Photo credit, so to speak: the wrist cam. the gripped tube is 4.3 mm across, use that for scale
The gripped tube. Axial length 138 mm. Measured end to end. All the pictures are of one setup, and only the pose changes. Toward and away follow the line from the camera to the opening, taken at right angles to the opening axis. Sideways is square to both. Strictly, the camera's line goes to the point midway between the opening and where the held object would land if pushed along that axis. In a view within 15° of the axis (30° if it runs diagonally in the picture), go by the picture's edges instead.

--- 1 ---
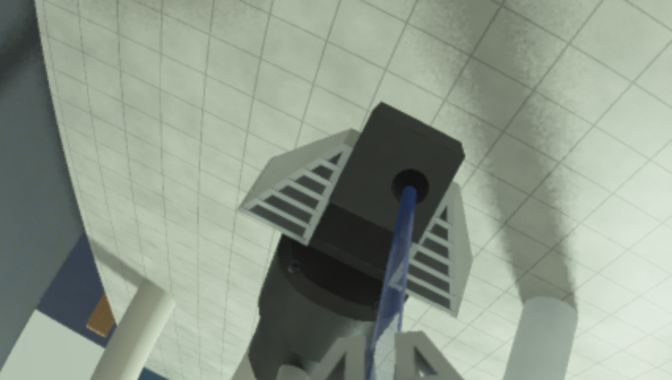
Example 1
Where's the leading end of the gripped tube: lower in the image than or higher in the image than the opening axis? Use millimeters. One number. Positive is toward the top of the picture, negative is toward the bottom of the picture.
0.0
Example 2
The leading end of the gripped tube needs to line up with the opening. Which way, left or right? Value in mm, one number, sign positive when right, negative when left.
0.0
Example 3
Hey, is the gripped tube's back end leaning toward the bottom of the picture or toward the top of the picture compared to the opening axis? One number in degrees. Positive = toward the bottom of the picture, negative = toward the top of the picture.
0
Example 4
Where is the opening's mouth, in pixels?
[410, 187]
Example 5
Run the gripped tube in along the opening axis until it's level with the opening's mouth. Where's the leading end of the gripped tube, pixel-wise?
[410, 187]

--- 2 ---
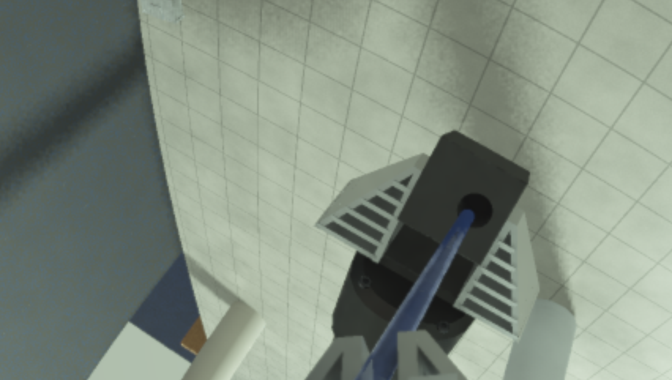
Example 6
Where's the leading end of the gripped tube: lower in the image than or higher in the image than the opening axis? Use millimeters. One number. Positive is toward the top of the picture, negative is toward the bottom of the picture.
1.4
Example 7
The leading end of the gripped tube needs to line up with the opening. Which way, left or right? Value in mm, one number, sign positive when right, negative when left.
0.5
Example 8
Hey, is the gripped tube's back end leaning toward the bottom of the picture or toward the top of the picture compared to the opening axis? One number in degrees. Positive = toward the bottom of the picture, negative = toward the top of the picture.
0
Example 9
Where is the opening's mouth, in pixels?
[474, 210]
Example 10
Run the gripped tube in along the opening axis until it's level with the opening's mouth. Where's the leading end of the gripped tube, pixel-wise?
[473, 206]

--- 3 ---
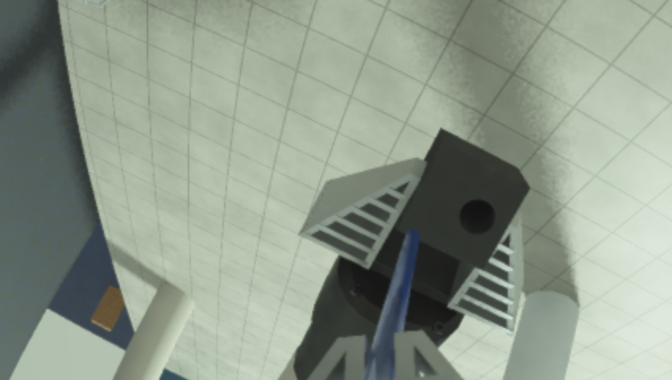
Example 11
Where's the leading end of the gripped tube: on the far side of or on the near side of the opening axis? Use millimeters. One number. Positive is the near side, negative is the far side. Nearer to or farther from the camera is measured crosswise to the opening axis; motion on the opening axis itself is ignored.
-0.8
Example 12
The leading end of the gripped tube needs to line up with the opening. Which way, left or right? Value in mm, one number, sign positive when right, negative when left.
20.6
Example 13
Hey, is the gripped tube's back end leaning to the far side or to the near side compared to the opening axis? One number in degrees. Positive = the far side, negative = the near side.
-8
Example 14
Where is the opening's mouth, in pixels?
[477, 217]
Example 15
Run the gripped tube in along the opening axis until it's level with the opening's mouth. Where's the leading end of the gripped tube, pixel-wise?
[414, 224]

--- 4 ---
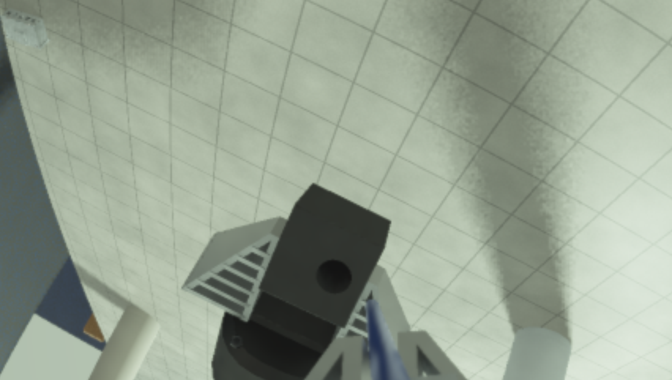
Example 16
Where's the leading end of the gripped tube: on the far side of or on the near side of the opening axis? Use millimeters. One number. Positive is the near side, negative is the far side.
-0.4
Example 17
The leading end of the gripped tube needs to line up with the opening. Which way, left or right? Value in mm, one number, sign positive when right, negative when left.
-14.5
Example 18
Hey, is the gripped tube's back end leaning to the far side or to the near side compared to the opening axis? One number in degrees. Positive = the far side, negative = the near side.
-20
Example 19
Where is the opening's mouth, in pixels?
[333, 276]
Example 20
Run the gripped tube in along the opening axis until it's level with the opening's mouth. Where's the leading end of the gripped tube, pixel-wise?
[375, 291]

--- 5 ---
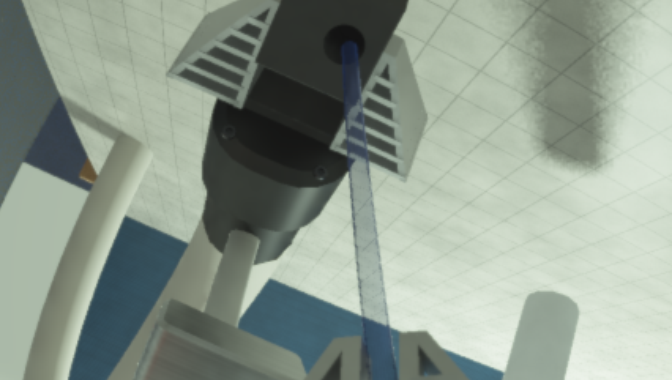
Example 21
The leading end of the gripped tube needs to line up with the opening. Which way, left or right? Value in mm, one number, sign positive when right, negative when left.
-1.7
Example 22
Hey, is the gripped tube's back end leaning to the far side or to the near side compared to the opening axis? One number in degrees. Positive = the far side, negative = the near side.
5
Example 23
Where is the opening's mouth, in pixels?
[344, 44]
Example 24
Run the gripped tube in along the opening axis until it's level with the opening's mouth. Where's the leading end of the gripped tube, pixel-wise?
[350, 45]

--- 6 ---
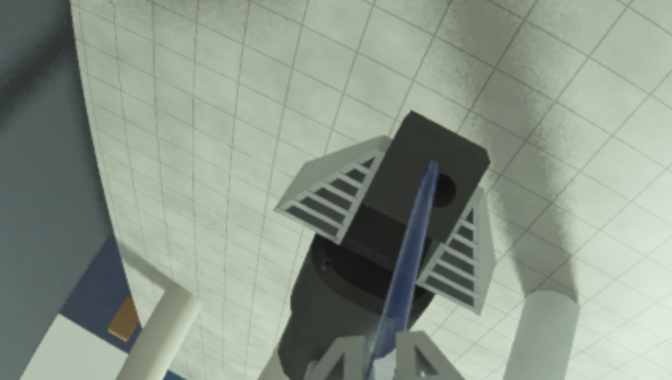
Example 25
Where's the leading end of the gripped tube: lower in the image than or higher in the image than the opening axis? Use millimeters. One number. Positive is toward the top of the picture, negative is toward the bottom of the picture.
11.5
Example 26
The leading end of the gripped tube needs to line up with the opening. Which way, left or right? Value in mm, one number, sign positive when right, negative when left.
0.9
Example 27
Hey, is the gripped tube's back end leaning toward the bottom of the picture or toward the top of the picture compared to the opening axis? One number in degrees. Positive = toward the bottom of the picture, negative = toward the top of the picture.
5
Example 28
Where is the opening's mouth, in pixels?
[438, 190]
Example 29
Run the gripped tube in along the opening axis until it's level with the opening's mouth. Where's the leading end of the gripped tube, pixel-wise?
[435, 157]

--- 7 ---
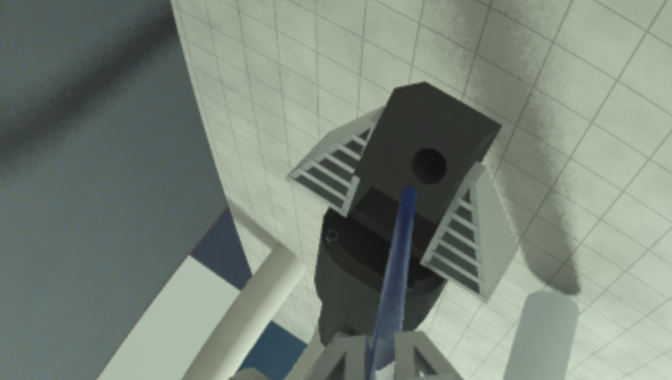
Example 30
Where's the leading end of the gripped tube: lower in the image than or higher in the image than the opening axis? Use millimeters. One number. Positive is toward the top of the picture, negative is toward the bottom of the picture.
-6.1
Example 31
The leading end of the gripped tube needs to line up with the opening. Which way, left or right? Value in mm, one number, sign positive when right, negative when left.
2.8
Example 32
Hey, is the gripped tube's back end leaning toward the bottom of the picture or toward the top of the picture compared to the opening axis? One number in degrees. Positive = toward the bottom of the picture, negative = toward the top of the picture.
0
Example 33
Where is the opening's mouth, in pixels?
[428, 166]
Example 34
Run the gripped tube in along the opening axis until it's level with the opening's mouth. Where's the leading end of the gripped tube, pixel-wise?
[420, 184]

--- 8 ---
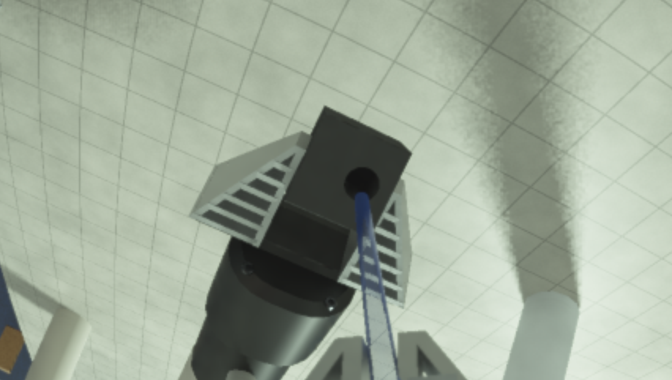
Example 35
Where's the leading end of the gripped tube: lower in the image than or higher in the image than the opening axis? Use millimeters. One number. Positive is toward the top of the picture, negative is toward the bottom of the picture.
-0.4
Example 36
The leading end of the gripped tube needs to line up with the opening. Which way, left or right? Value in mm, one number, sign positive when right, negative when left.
1.5
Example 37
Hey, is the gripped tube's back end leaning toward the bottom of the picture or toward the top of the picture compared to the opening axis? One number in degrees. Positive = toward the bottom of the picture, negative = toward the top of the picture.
0
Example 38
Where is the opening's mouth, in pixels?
[361, 184]
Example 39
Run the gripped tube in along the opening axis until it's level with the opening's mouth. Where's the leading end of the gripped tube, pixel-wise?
[357, 186]
